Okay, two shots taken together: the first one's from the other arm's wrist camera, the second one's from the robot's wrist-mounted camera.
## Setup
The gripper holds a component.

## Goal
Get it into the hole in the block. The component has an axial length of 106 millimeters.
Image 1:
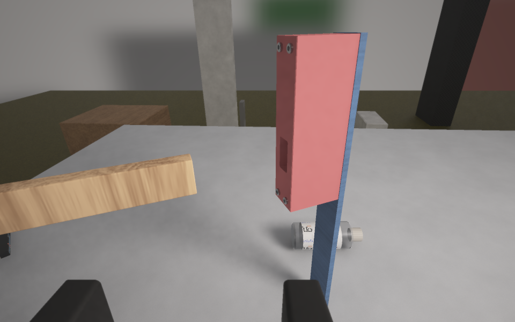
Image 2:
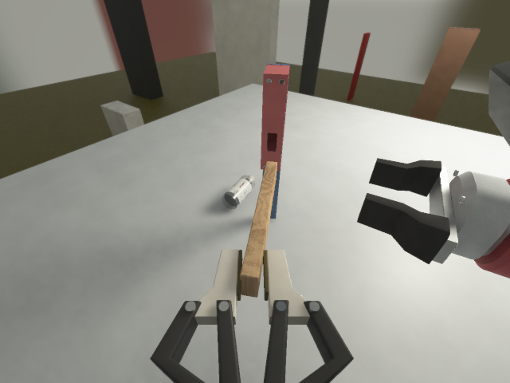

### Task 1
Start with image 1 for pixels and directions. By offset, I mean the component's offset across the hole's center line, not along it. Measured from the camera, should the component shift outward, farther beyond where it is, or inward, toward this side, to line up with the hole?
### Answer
Outward

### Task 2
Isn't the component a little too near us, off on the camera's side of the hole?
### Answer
Yes

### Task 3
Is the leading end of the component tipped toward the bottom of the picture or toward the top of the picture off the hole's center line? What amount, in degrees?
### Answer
1 degree down

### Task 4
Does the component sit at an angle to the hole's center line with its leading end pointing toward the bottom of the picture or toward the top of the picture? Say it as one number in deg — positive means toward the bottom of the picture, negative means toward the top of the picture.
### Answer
1

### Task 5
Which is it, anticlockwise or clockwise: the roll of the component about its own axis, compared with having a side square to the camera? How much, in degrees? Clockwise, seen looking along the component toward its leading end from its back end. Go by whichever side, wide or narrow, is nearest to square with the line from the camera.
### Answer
28 degrees clockwise
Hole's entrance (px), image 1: [283, 154]
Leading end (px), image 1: [193, 173]
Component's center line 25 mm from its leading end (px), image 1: [142, 183]
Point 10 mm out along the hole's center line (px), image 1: [268, 157]
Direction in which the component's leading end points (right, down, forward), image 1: [0.94, -0.17, 0.30]
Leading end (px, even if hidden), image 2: [271, 171]
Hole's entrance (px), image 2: [271, 142]
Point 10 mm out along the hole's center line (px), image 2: [271, 147]
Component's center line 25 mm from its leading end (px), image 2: [267, 189]
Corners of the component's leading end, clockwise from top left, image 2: [266, 161], [276, 162], [275, 180], [266, 179]
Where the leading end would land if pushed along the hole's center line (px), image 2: [275, 141]
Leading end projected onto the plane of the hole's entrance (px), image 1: [286, 155]

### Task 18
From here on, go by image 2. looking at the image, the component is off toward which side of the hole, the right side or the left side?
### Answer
the right side
